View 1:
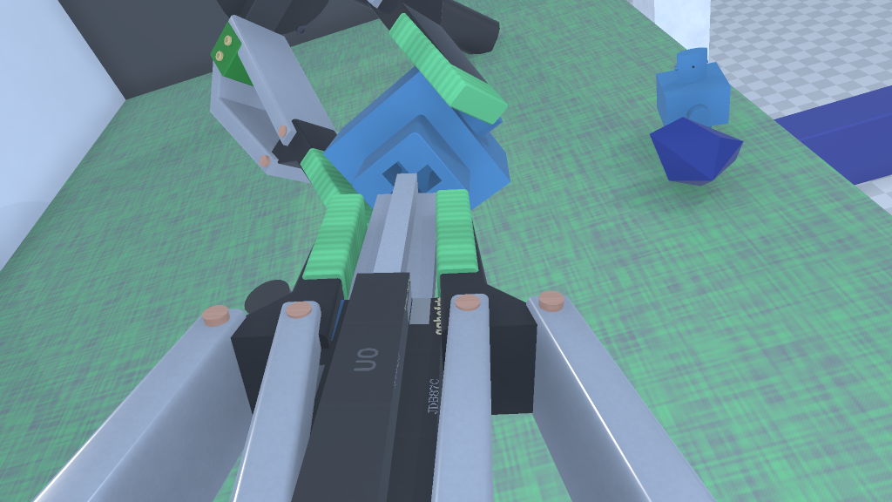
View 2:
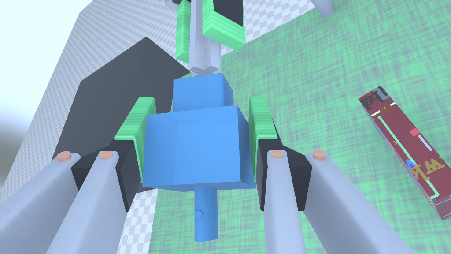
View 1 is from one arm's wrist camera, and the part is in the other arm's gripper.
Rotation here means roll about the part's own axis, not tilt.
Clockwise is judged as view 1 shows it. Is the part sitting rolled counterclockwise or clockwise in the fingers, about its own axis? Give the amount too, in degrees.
Clockwise, 13.4°

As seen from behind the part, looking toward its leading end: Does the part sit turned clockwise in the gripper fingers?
No

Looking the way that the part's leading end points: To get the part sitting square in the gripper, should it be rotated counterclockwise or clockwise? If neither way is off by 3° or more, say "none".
Clockwise

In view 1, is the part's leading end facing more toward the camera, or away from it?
Toward
